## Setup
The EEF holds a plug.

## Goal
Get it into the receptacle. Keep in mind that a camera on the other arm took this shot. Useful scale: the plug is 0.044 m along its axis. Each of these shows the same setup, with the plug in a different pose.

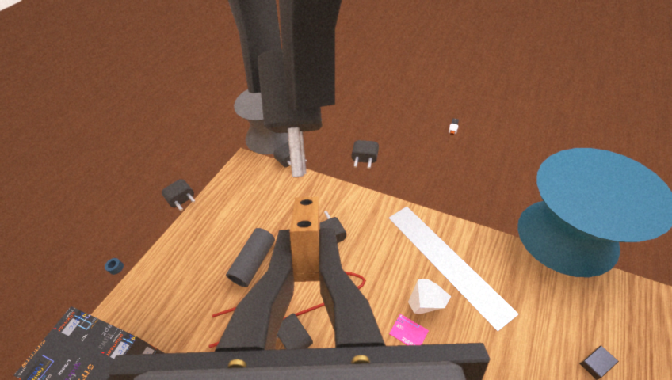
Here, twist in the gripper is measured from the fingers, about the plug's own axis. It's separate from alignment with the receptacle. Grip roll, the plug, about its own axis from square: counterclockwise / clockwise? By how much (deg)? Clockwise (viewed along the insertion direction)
clockwise, 28 degrees
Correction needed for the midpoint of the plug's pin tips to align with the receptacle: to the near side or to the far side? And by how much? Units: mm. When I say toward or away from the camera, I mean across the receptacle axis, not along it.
near side, 2.7 mm
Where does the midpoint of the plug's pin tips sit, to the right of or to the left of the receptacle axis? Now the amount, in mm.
left, 1.2 mm
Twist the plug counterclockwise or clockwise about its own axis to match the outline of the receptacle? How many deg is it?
0 degrees
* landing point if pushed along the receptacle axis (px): [302, 209]

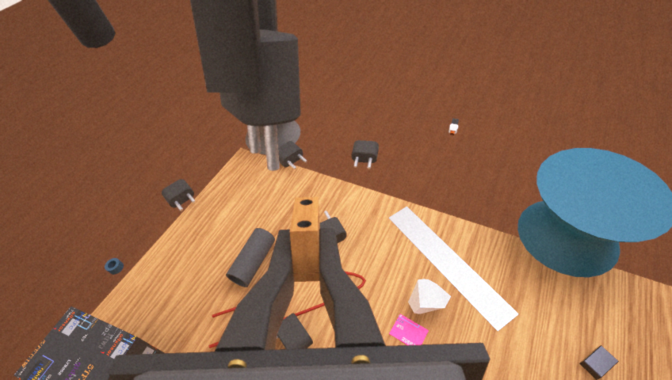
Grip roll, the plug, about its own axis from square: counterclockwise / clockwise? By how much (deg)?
counterclockwise, 29 degrees
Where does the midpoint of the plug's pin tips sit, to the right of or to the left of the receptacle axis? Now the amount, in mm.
left, 14.3 mm
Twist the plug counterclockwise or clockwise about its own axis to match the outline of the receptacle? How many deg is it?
clockwise, 29 degrees
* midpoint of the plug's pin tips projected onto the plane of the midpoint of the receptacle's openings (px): [270, 214]

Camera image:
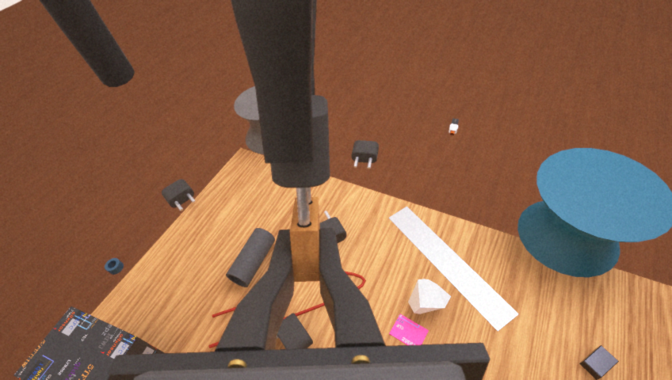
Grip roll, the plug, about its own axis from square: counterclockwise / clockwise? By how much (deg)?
0 degrees
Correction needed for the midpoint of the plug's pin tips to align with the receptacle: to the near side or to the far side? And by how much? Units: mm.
0.0 mm
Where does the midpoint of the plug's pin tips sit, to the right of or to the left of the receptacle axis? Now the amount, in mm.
0.0 mm
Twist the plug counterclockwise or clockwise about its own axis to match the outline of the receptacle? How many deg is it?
0 degrees
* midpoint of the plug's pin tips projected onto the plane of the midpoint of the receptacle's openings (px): [305, 212]

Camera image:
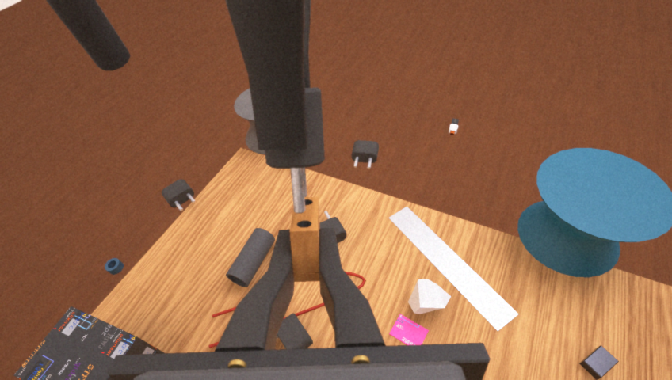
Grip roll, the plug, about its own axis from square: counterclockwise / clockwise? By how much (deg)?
counterclockwise, 1 degree
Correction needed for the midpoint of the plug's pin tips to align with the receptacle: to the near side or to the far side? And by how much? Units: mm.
far side, 1.6 mm
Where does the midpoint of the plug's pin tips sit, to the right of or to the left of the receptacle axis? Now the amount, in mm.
left, 1.5 mm
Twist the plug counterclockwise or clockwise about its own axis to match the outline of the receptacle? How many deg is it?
clockwise, 1 degree
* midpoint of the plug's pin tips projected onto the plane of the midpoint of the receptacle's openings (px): [301, 214]

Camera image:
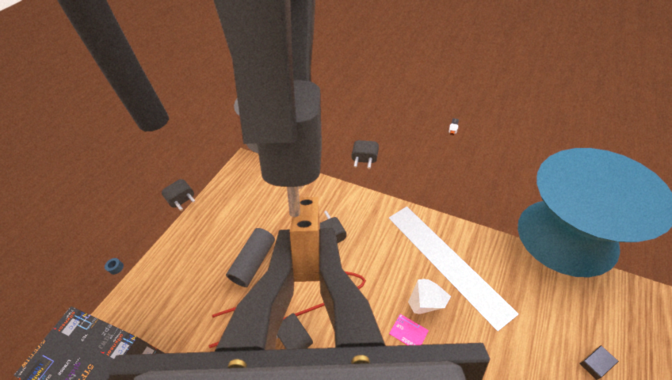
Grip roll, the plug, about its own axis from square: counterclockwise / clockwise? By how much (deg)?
counterclockwise, 3 degrees
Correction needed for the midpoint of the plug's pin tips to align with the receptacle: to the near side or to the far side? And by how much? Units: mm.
near side, 3.9 mm
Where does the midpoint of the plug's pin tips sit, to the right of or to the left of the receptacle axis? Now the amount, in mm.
left, 3.1 mm
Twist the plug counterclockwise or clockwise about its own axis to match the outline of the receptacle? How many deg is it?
counterclockwise, 2 degrees
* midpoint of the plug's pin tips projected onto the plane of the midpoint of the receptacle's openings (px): [297, 208]

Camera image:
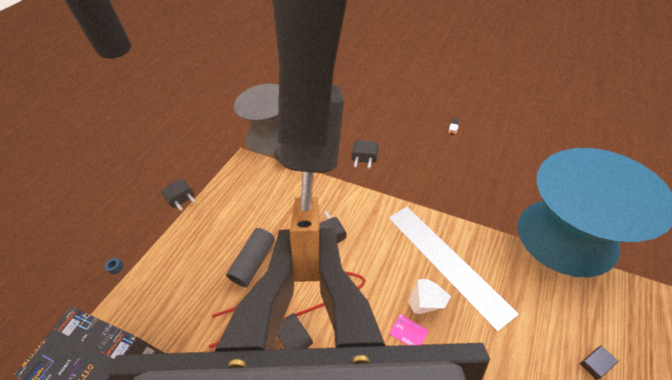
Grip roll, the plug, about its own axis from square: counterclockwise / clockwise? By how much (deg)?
0 degrees
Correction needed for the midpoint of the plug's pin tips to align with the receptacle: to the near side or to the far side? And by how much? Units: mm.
near side, 2.9 mm
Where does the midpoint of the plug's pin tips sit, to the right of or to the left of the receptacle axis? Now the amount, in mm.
right, 0.9 mm
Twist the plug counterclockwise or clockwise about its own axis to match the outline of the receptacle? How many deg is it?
0 degrees
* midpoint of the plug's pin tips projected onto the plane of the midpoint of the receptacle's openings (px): [307, 209]

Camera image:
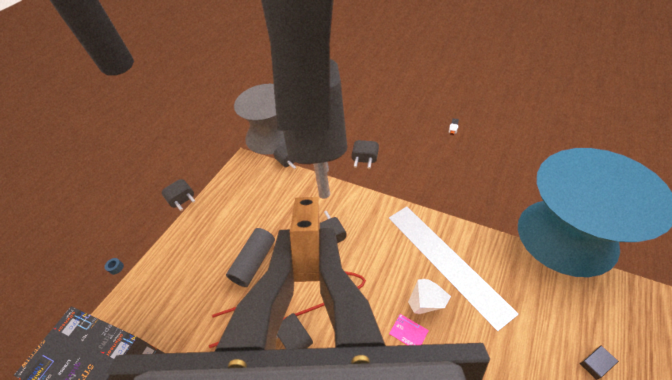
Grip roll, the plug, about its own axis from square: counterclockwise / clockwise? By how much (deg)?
0 degrees
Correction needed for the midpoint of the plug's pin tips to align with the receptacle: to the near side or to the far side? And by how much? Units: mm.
near side, 2.1 mm
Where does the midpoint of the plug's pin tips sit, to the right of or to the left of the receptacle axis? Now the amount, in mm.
right, 8.3 mm
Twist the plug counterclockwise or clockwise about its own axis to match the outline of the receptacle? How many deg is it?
0 degrees
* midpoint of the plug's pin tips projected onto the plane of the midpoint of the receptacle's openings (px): [325, 209]
